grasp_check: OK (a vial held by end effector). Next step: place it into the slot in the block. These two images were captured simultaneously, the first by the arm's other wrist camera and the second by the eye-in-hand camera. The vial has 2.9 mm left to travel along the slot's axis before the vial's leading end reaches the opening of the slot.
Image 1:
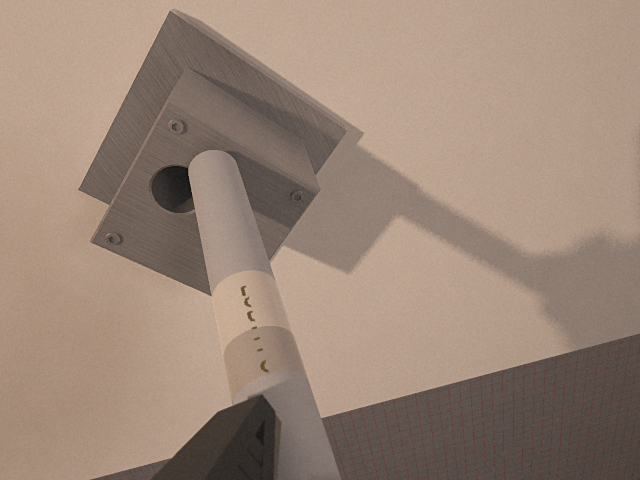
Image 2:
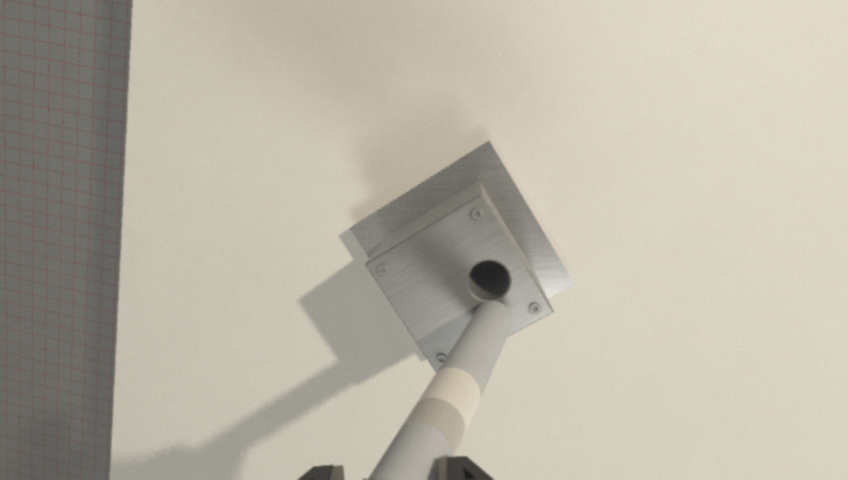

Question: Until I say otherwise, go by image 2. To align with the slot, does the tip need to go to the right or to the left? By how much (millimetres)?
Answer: 0 mm
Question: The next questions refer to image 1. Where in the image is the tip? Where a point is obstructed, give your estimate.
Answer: [212, 169]
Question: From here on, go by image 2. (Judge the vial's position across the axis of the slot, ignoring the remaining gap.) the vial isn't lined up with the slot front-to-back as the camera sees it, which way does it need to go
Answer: forward, toward the camera
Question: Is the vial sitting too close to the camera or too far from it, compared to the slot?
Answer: Too far
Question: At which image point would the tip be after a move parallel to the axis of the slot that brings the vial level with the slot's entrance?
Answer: [494, 314]
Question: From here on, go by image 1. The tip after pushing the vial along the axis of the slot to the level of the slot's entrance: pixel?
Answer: [213, 166]
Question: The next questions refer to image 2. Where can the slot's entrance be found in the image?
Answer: [488, 281]
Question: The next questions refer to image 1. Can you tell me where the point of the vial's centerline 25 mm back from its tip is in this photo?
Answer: [226, 221]
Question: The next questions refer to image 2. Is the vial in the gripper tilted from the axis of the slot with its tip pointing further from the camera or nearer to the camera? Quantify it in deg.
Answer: 1° nearer
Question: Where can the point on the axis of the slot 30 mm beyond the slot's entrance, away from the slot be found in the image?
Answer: [492, 308]
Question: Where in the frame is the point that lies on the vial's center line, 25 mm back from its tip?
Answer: [478, 348]
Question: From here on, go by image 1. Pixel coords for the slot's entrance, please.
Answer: [177, 191]
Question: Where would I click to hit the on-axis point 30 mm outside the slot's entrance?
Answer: [164, 238]
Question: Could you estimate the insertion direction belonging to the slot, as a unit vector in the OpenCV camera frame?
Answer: [-0.14, -0.48, 0.86]
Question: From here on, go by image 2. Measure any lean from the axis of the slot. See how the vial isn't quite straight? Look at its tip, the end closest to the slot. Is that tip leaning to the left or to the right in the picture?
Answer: Right
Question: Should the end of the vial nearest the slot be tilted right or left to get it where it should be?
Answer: left
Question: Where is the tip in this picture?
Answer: [494, 317]
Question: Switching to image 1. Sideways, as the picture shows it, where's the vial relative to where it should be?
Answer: Too far right
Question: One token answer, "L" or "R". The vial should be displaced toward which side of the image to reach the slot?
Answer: L
